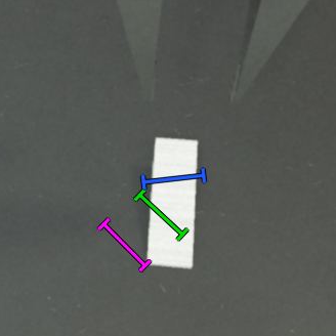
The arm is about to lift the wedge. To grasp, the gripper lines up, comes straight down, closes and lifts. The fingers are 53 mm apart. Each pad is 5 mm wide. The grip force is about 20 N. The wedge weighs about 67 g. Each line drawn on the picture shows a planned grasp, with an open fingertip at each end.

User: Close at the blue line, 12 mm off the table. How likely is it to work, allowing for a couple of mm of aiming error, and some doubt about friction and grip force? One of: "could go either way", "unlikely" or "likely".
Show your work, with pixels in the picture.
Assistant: Open fingertips: (143, 182) and (203, 175)
Way in: clear.
The fingers overlap it by 17 mm from their tips.
Width at the pads: 37 mm
Once gripped, the pads press on it about 15° from head-on.
Weight: about 67 g
Center of mass: (172, 191), 15 mm horizontally from the middle of where it's gripped
The pads can hold that.
Answer: likely
